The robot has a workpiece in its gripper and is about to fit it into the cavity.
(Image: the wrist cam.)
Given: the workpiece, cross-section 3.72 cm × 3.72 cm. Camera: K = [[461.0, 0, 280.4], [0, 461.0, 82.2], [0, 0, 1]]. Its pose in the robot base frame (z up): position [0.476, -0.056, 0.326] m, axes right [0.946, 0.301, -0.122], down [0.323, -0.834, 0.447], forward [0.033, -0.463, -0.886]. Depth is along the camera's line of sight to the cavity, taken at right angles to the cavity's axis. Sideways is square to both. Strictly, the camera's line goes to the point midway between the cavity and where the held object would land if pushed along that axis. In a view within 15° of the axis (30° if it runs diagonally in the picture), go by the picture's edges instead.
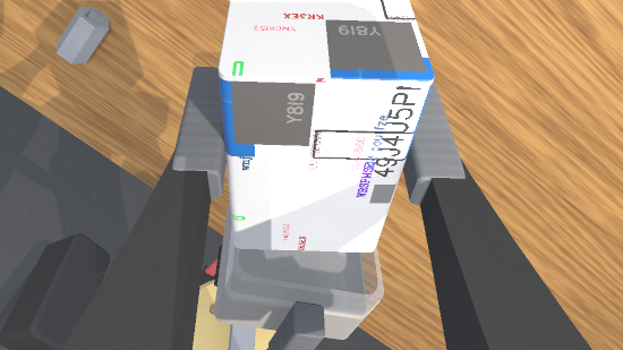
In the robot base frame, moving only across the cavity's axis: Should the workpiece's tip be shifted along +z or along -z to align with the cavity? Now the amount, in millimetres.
6.0 mm -z

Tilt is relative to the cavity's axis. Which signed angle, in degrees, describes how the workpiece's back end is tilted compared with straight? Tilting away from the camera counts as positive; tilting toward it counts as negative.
-10°

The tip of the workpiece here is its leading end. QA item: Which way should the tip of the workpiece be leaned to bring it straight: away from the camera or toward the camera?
The tip should be leaned 10° toward the camera.

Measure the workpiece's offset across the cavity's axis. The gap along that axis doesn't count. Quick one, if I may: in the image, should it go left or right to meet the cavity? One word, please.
right

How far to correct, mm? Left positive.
-5.8 mm

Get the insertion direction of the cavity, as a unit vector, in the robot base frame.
[0.00, -0.98, -0.18]

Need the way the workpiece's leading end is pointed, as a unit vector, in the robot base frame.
[0.23, -0.93, -0.28]

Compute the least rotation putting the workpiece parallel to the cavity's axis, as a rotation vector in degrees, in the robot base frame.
[-6, 2, -13]

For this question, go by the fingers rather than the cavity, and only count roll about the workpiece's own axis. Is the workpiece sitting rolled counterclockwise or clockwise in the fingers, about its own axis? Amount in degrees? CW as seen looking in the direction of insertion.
0 deg

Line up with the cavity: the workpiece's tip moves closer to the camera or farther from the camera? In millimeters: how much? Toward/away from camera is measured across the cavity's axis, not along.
7.9 mm farther

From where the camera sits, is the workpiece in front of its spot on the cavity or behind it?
in front

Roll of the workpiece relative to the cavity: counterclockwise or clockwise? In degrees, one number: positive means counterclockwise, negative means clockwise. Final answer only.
1

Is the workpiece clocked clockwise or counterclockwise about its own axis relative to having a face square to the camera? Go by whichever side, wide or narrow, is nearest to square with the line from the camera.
Counterclockwise

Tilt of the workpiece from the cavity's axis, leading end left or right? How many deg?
11 deg right

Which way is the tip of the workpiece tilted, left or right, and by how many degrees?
Right, 11 degrees
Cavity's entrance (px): [308, 220]
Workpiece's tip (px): [303, 189]
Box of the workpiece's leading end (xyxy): [232, 138, 376, 253]
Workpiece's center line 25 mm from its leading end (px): [309, 132]
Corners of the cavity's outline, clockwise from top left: [248, 157], [362, 180], [380, 296], [237, 273]
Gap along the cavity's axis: 20.7 mm
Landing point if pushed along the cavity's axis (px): [283, 229]
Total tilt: 15 deg
